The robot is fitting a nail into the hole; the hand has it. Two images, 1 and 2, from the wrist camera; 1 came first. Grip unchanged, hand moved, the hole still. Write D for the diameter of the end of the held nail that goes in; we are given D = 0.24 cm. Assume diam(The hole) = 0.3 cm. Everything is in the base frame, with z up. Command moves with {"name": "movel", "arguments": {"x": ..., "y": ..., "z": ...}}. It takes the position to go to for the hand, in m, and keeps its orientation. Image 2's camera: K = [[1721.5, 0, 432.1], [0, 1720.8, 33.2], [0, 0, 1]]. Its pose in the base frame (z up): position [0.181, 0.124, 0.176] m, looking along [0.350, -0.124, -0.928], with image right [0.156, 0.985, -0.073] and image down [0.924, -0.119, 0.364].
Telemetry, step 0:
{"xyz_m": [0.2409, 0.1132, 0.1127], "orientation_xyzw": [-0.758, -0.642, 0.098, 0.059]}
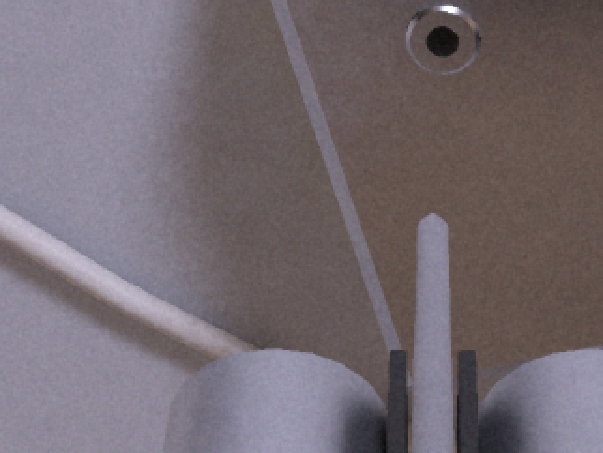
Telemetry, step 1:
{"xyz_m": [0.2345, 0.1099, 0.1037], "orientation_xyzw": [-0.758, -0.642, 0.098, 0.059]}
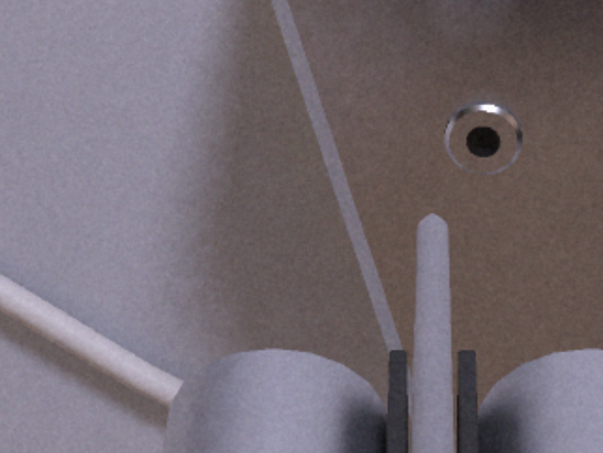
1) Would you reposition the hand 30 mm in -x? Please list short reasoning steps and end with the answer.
Now at [0.2345, 0.1099, 0.1037]
Move by [-0.0300, 0.0000, 0.0000]
x: 0.2345 - 0.0300 = 0.2045
y: 0.1099 + 0.0000 = 0.1099
z: 0.1037 + 0.0000 = 0.1037
Answer: {"name": "movel", "arguments": {"x": 0.2045, "y": 0.1099, "z": 0.1037}}
